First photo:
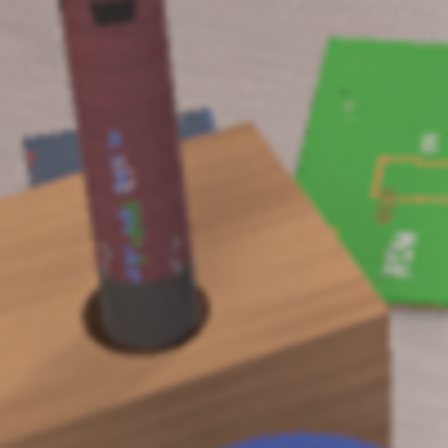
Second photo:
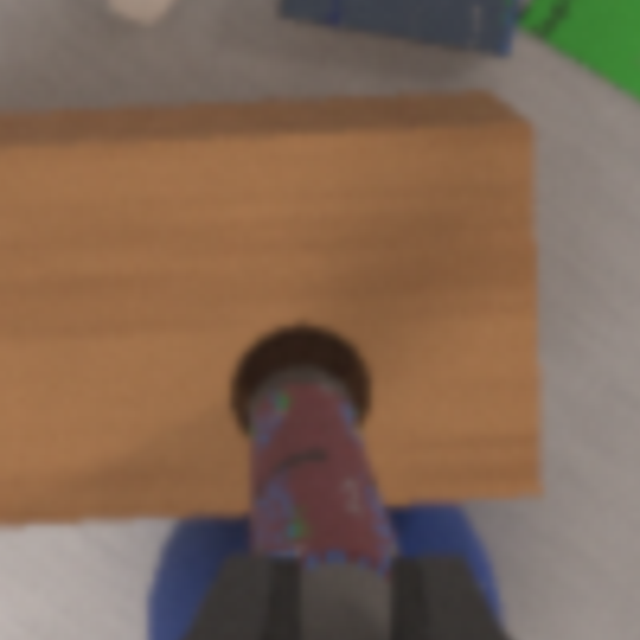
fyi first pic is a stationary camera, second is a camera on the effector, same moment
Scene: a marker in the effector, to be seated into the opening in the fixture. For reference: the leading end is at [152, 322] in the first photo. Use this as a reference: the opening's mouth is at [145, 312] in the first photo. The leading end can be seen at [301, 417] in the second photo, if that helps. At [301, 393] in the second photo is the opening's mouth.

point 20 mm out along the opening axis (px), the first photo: [134, 220]
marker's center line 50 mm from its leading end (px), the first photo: [119, 64]
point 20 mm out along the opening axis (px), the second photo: [304, 429]
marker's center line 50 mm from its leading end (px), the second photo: [314, 494]
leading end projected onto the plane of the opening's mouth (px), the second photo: [301, 416]
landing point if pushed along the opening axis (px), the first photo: [153, 325]
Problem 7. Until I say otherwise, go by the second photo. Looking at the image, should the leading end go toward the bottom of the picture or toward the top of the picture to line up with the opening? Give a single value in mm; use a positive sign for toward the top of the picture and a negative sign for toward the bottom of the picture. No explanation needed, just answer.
3.6
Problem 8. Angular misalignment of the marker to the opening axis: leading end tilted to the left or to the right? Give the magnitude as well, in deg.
left, 1 degree
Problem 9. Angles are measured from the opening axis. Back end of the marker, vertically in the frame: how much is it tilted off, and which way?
4°, up
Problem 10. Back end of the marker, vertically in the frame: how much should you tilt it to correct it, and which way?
4°, down
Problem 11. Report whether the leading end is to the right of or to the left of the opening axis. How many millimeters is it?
0.0 mm
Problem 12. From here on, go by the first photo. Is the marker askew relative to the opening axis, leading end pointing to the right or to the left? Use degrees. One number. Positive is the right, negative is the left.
0
